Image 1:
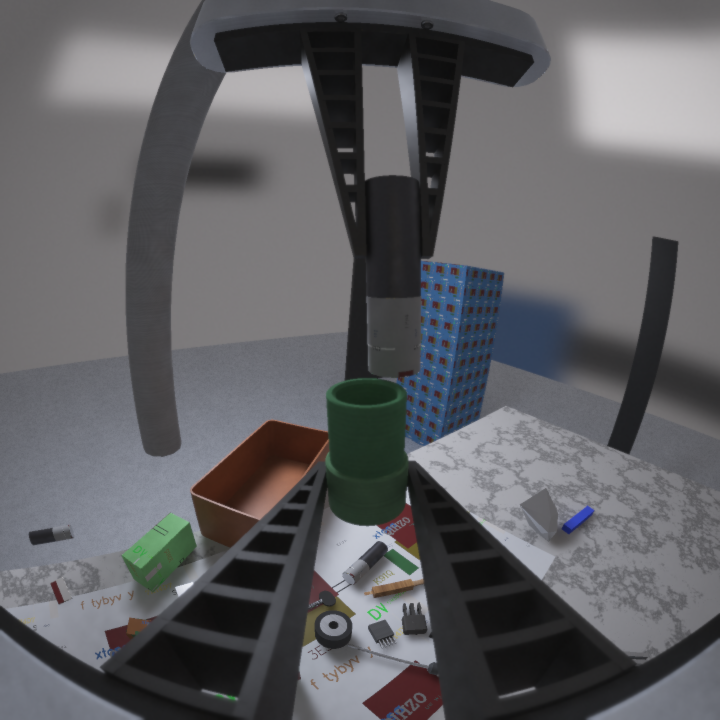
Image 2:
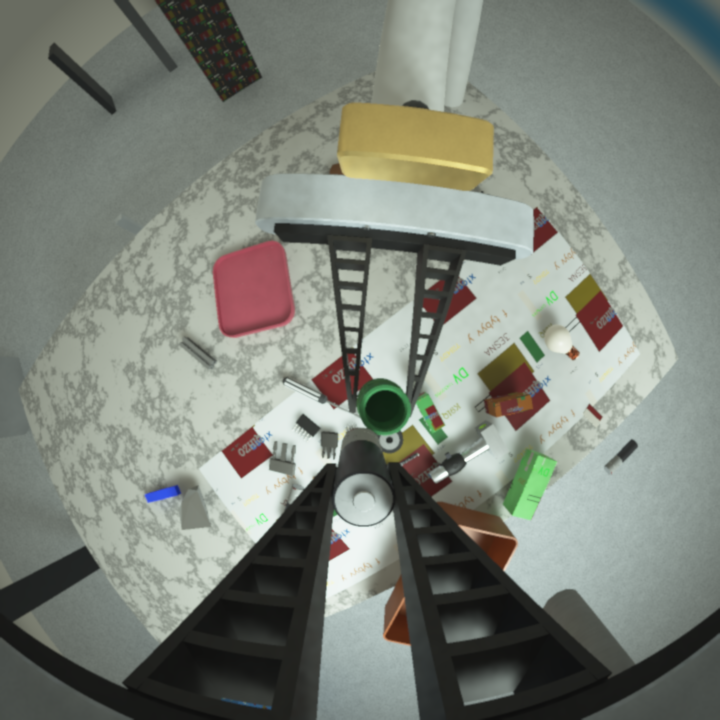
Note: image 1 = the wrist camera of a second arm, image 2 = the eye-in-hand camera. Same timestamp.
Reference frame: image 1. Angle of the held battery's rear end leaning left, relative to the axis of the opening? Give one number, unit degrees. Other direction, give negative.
1

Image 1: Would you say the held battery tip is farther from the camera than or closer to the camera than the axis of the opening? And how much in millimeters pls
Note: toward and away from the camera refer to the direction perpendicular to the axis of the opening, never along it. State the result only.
Farther, 18.5 mm
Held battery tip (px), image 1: (394, 370)
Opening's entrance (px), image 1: (366, 391)
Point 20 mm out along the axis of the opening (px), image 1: (365, 325)
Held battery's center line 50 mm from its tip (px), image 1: (392, 224)
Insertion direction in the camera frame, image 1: [0.01, 0.96, 0.28]
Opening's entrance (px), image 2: (385, 410)
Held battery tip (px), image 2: (360, 445)
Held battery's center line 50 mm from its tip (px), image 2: (362, 482)
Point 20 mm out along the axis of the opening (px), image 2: (388, 416)
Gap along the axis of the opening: 0.7 mm
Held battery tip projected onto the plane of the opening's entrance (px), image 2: (360, 445)
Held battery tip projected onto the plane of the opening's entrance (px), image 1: (394, 372)
